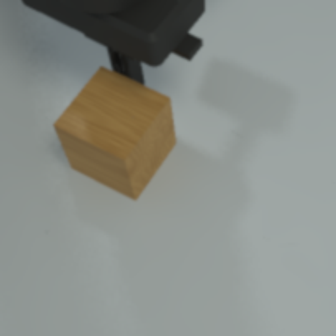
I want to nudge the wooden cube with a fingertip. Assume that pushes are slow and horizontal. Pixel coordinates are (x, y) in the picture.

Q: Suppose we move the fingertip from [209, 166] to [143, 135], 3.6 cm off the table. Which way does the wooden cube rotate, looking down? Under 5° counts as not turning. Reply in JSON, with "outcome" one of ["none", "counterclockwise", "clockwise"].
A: {"outcome": "none"}
